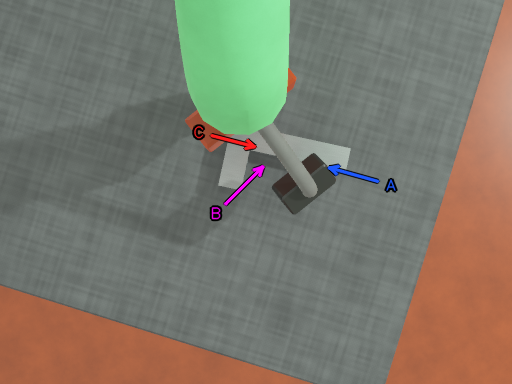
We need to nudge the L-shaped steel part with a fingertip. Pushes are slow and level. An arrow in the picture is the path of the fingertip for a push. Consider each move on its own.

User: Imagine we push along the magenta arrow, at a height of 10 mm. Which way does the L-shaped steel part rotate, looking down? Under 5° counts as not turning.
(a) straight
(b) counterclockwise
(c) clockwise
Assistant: a

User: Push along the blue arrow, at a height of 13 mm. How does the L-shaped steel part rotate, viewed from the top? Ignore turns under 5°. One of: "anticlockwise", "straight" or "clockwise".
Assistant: straight
